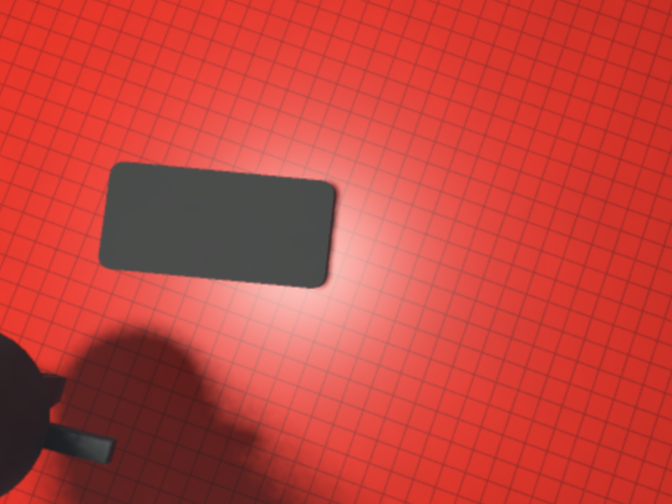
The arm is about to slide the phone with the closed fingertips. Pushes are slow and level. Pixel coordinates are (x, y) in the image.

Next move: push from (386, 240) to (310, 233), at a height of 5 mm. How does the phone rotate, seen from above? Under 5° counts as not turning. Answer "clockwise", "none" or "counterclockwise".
none
